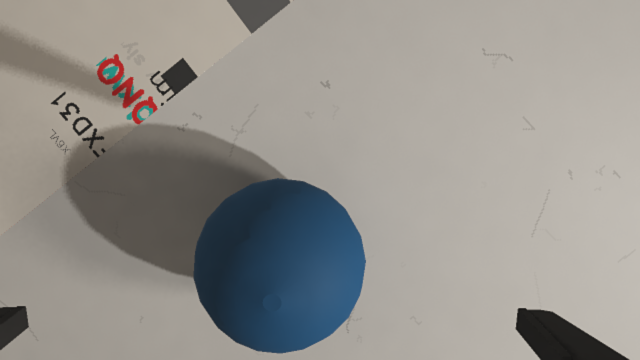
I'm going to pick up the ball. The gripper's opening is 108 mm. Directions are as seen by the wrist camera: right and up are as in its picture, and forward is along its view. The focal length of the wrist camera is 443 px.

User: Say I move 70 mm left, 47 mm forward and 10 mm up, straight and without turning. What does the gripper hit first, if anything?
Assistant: The ball
